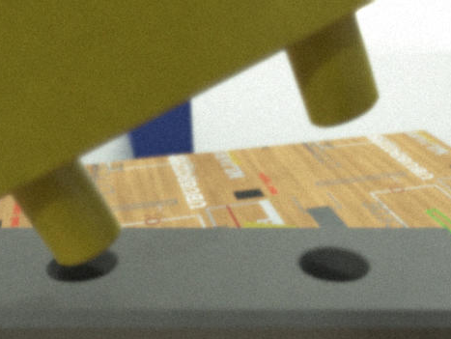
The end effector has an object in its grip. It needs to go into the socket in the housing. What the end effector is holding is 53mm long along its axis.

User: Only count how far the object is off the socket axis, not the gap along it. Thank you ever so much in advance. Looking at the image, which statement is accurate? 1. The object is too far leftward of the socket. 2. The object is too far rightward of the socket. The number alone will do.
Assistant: 2

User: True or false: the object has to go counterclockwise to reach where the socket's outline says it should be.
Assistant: False.

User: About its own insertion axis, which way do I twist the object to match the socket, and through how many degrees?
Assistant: Clockwise, through 15 degrees.

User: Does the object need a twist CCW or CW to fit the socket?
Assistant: It needs a 15° twist CW.

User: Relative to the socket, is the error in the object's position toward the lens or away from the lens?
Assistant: Toward the lens

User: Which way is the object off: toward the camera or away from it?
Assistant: Toward the camera, 2 mm.

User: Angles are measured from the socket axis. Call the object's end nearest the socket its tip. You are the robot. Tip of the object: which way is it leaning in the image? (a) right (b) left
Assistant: a

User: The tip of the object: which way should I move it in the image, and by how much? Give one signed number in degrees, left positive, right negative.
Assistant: 24°

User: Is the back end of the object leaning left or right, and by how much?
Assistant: Left, 24°
